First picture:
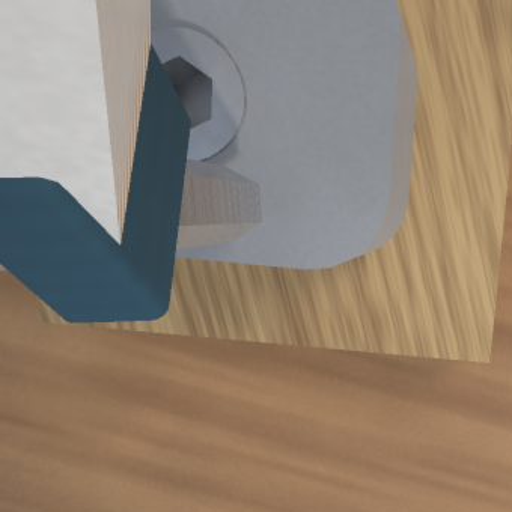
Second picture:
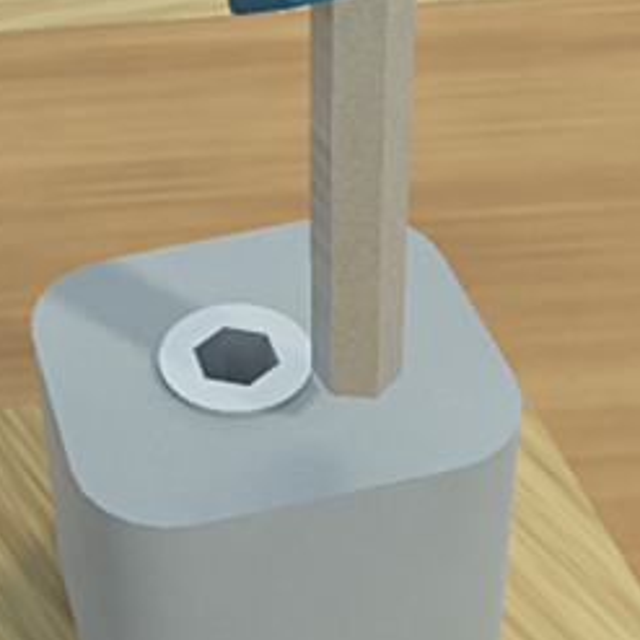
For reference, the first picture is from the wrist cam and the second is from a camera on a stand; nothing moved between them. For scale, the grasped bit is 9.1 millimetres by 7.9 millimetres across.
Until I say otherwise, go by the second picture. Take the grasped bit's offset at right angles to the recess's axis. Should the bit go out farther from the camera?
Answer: Yes
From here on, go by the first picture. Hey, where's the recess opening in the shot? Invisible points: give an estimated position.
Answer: (178, 95)
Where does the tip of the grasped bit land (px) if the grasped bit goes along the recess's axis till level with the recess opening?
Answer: (245, 205)
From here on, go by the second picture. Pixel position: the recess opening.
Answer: (236, 355)
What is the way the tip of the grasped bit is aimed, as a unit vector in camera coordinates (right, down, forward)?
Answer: [0.08, 0.82, 0.57]
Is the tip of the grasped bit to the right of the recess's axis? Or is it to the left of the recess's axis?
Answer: Right
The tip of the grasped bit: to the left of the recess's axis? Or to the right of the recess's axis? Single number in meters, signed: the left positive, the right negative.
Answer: -0.0124
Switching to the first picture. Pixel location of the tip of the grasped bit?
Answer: (229, 204)
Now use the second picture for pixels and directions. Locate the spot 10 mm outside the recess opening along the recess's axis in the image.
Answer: (233, 286)
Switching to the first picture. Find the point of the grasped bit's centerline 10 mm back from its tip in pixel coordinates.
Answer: (203, 203)
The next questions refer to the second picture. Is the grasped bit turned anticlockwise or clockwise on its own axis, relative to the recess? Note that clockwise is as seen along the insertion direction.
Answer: Anticlockwise
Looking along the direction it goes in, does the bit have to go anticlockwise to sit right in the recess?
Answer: No
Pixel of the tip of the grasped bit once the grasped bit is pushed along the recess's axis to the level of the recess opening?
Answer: (355, 422)
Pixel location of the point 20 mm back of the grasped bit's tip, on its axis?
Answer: (358, 220)
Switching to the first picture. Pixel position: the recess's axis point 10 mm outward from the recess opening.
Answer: (147, 83)
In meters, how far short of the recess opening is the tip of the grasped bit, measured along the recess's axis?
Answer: 0.0070 m
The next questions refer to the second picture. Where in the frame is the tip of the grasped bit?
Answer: (355, 373)
